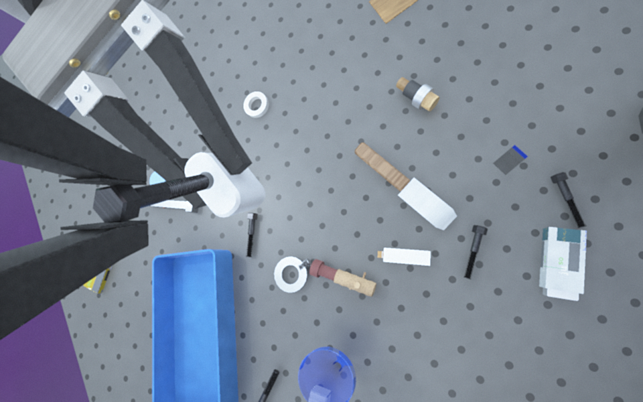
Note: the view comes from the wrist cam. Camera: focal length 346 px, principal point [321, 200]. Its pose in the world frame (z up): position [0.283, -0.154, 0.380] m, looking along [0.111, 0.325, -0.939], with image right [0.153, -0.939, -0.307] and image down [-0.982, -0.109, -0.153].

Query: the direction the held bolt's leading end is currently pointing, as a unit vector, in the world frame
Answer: [0.33, 0.11, -0.94]
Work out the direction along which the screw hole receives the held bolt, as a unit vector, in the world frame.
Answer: [0.23, 0.13, -0.96]
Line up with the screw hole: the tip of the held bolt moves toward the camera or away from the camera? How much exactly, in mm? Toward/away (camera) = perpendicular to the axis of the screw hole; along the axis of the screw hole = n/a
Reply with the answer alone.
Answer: Away, 2.0 mm
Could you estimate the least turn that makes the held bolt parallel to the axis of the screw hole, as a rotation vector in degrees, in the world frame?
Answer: [0, 6, 1]
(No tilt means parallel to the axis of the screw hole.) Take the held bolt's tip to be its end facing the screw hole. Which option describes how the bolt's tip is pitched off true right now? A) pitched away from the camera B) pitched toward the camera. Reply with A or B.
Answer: B
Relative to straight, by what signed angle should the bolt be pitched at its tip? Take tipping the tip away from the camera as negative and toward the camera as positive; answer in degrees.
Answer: -2°
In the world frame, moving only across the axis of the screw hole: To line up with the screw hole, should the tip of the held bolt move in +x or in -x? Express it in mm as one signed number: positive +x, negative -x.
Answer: 0.2
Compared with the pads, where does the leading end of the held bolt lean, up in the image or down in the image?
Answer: Up
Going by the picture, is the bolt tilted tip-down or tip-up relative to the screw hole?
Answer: tip-up
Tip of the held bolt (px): [202, 182]
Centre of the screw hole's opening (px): [205, 180]
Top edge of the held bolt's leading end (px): [201, 174]
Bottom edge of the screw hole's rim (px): [206, 189]
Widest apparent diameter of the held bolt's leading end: 16 px
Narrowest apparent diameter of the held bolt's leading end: 14 px
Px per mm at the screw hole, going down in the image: 2.0
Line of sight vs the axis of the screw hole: 31°
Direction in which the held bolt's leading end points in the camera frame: [0.23, -0.19, 0.95]
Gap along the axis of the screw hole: 6.3 mm
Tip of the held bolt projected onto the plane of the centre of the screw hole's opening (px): [209, 181]
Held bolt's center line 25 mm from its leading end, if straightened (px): [169, 184]
